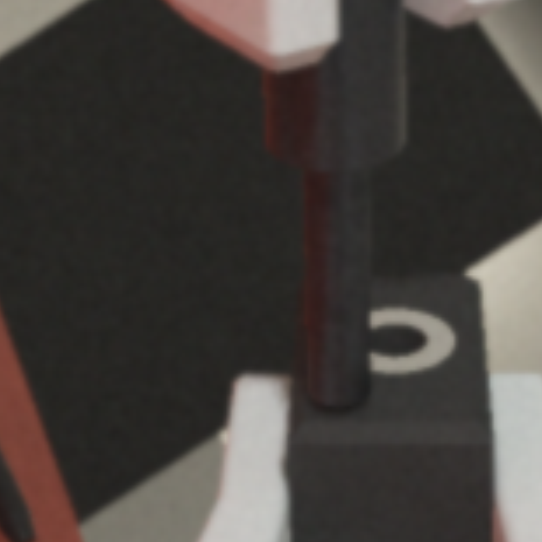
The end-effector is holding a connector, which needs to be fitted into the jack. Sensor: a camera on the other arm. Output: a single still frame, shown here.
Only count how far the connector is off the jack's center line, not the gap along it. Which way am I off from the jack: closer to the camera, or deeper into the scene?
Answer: Closer to the camera.
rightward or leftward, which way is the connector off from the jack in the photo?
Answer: leftward
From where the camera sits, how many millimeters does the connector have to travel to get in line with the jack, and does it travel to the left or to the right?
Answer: 3.6 mm, to the right
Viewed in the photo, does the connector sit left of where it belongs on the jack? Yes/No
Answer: Yes
